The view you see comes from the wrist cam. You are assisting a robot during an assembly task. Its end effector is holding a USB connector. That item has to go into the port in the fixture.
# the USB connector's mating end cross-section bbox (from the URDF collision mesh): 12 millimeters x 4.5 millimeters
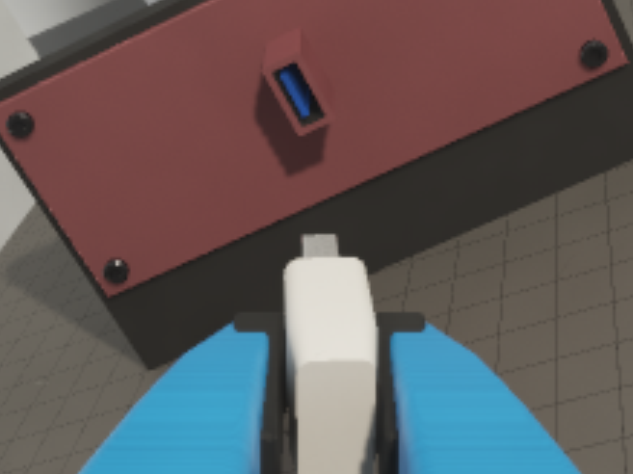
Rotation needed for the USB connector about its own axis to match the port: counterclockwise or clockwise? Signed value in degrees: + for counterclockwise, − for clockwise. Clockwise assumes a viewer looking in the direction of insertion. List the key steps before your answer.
Across its leading end, its midline runs from (302, 274) to (336, 273)
Matched to the port, that would run from (304, 281) to (334, 266)
So it's rolled about 27° clockwise
Final answer: 27

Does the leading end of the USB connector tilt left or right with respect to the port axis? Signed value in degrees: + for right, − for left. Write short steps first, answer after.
Leading end at (319, 274)
30 mm back along its center line: (335, 415)
If it were straight, that would be at (316, 422)
The difference has a component of 17.9 px right
At about 9.25 px/mm, that's 17.9 / 9.25 = 1.9 mm
Its back end leans asin(1.9 / 30) = 4° that way, so its leading end points left
Final answer: -4

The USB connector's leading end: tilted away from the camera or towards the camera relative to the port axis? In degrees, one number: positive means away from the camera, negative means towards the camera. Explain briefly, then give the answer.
If it were straight, the USB connector would be seen about 32° from end-on
It's seen about 30° from end-on
Its back end leans 32 - 30 = 2° towards the camera, so its leading end points away from the camera
Final answer: 2

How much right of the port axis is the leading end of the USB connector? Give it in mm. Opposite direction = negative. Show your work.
Leading end at (319, 274), port at (298, 94)
Gap along the axis ≈ 66.4 mm
Pushed straight in, it lands at (322, 85)
Its miss has a component of 22.9 px right
Scale that way ≈ 5.31 px/mm
Offset = 22.9 / 5.31 = 4.3 mm
Final answer: 4.3

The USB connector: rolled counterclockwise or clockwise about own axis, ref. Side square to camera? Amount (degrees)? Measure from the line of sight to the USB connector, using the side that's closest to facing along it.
clockwise, 6 deg

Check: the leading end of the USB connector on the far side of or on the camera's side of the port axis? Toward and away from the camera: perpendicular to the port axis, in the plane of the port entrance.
camera's side

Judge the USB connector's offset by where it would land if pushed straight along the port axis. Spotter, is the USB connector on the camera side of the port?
Yes
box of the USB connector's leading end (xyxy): [301, 233, 336, 314]
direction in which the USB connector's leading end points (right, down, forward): [-0.07, -0.31, 0.95]
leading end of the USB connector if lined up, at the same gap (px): (286, 286)
